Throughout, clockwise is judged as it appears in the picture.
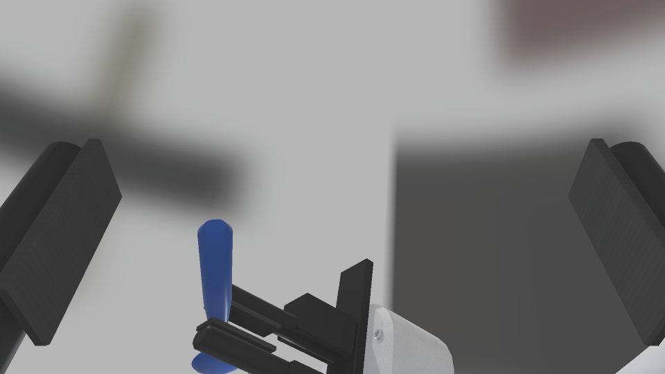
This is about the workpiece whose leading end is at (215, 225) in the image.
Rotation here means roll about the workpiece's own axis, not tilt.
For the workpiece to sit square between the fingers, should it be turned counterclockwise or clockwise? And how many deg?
19 degrees clockwise
